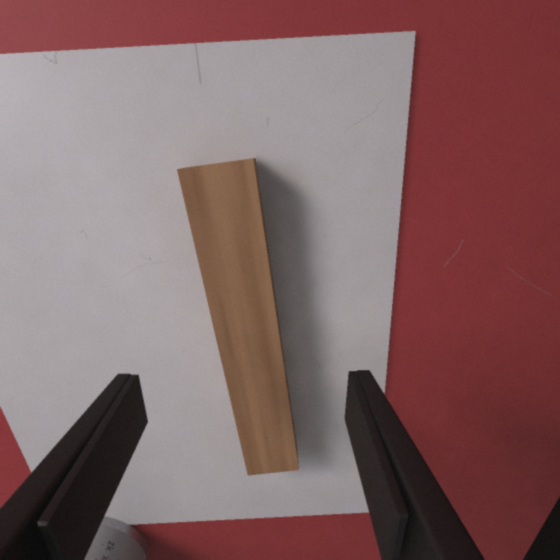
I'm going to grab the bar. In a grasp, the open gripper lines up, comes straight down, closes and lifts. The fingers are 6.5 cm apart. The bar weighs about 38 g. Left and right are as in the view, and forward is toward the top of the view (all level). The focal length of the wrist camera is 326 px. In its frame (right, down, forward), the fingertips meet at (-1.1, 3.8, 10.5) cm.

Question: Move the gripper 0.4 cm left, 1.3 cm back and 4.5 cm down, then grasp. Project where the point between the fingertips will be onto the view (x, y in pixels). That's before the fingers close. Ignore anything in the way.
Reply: (244, 350)

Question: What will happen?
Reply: It's held firmly, and lifts cleanly.

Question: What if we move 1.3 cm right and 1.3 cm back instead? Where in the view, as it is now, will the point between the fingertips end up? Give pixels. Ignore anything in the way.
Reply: (285, 427)

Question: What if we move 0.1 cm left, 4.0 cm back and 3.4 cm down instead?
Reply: (253, 414)

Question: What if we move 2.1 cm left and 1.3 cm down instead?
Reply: (190, 372)
